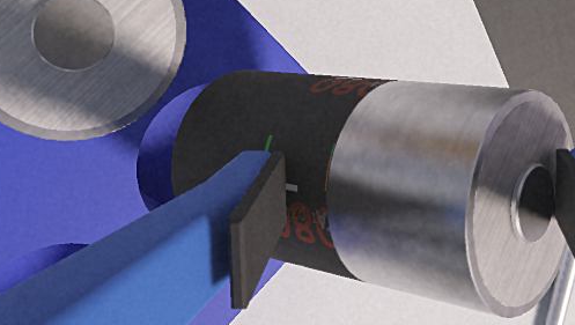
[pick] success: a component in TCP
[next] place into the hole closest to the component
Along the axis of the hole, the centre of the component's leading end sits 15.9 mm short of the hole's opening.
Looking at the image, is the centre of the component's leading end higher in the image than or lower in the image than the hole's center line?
higher
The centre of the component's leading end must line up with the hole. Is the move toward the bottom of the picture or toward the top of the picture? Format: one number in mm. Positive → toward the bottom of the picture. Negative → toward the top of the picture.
5.1
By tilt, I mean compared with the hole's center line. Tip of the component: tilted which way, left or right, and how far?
28.4° to the left
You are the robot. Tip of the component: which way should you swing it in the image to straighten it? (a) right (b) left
a
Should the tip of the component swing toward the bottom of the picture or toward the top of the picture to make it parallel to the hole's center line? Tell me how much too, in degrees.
2.4° up
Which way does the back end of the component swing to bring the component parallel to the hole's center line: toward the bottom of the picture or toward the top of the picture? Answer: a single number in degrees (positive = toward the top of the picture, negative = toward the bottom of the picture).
-2.4
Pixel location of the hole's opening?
(223, 163)
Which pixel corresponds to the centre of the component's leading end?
(242, 157)
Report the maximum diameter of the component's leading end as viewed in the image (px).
177
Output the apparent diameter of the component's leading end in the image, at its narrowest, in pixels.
130
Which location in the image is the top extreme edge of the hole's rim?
(221, 81)
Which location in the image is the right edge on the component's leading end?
(303, 142)
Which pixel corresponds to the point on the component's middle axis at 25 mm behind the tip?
(342, 173)
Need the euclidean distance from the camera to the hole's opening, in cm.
17.9 cm
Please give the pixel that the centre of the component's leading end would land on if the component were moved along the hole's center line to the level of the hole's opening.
(223, 139)
